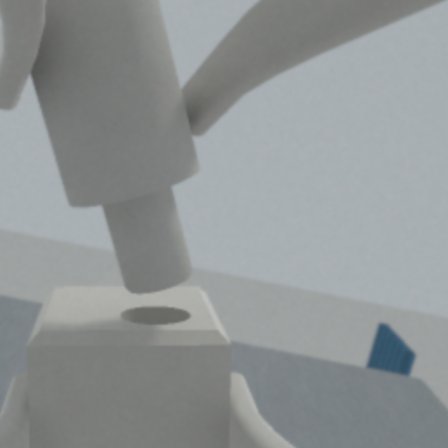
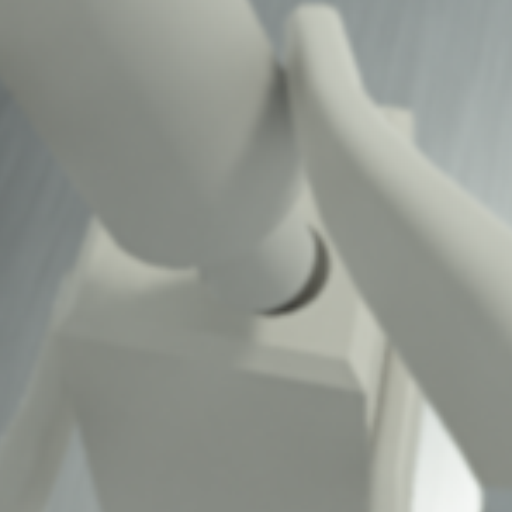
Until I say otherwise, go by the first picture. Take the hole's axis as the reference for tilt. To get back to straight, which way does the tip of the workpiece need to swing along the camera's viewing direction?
Toward the camera
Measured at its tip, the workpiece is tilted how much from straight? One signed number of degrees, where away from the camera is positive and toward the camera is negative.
+5°
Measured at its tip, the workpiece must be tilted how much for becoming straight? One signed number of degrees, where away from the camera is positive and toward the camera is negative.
-5°
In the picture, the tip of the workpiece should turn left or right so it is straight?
left
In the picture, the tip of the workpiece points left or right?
right
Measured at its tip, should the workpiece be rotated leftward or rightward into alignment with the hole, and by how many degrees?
Leftward, 15°
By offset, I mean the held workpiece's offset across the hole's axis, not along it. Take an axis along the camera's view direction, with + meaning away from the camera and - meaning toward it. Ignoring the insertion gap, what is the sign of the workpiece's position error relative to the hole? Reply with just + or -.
-
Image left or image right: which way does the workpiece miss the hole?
Image right
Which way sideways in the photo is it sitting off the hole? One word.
right
